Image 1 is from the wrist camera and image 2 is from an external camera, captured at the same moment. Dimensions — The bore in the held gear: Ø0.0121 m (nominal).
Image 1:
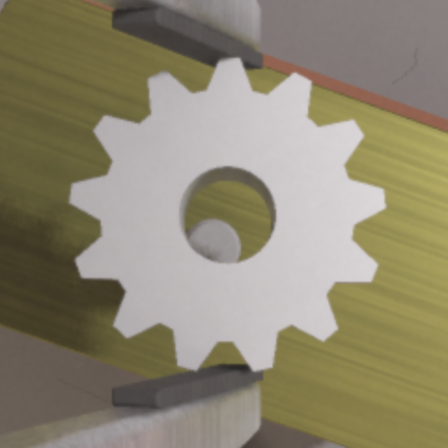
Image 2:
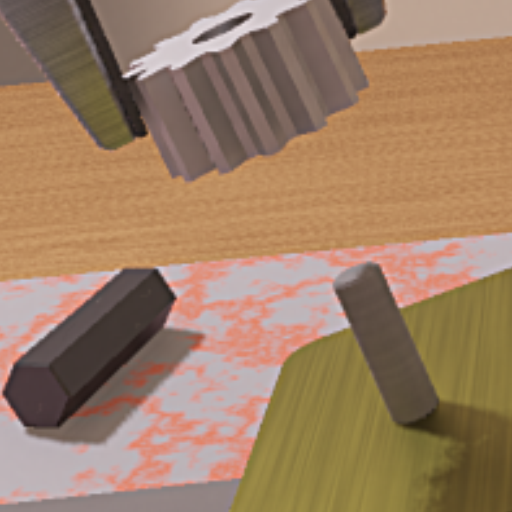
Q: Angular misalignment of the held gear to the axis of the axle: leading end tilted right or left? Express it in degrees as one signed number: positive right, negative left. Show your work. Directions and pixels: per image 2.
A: Leading end at [270, 127]
20 mm back along its center line: [222, 28]
If it were straight, that would be at [225, 27]
The difference has a component of 3.0 px left
At about 5.64 px/mm, that's 3.0 / 5.64 = 0.5 mm
Its rear end leans asin(0.5 / 20) = 1° that way, so its leading end points right
=> 1

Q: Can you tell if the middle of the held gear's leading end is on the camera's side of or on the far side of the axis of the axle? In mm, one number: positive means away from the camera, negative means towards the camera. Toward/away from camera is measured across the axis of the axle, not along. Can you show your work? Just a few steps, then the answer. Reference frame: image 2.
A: Leading end at [270, 127], axle at [354, 272]
Gap along the axis ≈ 30.2 mm
Pushed straight on, it lands at [336, 277]
Its miss has a component of 2.8 px away from the camera
Scale that way ≈ 1.59 px/mm
Offset = 2.8 / 1.59 = 1.8 mm
=> 1.8
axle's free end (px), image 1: [211, 247]
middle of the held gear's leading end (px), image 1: [227, 223]
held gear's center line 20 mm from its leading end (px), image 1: [227, 215]
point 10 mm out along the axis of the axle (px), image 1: [212, 247]
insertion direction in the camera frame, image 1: [-0.03, 0.00, 1.00]
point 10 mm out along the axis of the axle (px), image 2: [332, 222]
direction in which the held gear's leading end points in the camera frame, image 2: [0.42, 0.90, 0.12]
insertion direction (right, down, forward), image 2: [0.39, 0.91, 0.10]
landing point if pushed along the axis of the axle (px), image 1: [224, 228]

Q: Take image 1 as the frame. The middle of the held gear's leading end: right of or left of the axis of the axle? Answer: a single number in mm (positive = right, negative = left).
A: 2.1
